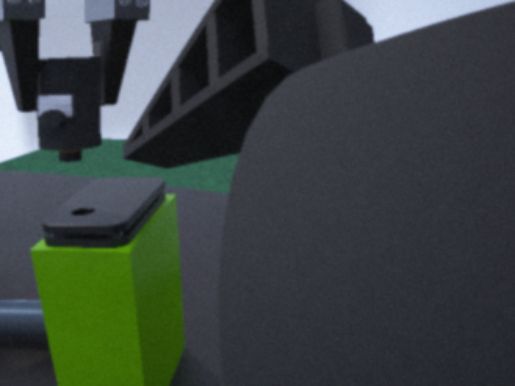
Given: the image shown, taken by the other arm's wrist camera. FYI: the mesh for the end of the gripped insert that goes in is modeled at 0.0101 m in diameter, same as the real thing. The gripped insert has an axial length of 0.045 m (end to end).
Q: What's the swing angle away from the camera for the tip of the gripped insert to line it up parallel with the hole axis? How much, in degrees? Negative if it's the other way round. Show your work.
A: If it were straight, the gripped insert would be seen about 78° from end-on
It's seen about 79° from end-on
Its rear end leans 79 - 78 = 1° farther from the camera, so its tip points closer to the camera
Answer: 1
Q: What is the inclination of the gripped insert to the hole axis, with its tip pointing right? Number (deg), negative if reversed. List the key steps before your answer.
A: Tip at (70, 160)
30 mm back along its center line: (68, 92)
If it were straight, that would be at (61, 92)
The difference has a component of 6.9 px right
At about 2.39 px/mm, that's 6.9 / 2.39 = 2.9 mm
Its rear end leans asin(2.9 / 30) = 6° that way, so its tip points left
Answer: -6
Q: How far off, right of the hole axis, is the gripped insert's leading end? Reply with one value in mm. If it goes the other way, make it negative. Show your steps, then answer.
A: Tip at (70, 160), hole at (82, 211)
Gap along the axis ≈ 25.0 mm
Pushed straight in, it lands at (77, 213)
Its miss has a component of 5.3 px left
Scale that way ≈ 2.21 px/mm
Offset = 5.3 / 2.21 = 2.4 mm
Answer: -2.4
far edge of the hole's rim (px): (82, 207)
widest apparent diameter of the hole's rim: 24 px
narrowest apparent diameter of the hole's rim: 7 px
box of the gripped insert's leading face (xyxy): [59, 157, 81, 162]
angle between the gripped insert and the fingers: 0 degrees
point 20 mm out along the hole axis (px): (77, 169)
